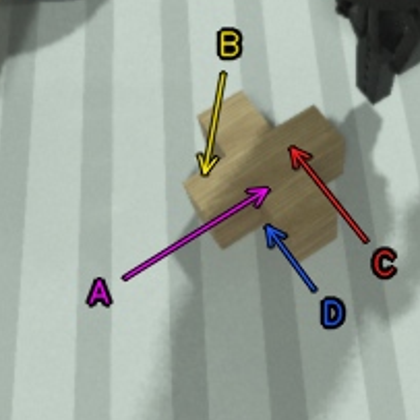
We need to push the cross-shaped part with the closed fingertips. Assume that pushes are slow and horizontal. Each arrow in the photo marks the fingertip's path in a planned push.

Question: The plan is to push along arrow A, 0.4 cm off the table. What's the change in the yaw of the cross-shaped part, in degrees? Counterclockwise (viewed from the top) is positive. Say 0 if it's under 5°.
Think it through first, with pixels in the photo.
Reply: The push goes from (124, 277) to (266, 189).
In the photo, it goes mostly right.
The center of mass is at (267, 177). Projected to the push's height, it's at (269, 189).
The push's line passes through the center of mass.
Pushing right, through the center of mass, slides it with almost no turn.
Answer: 0
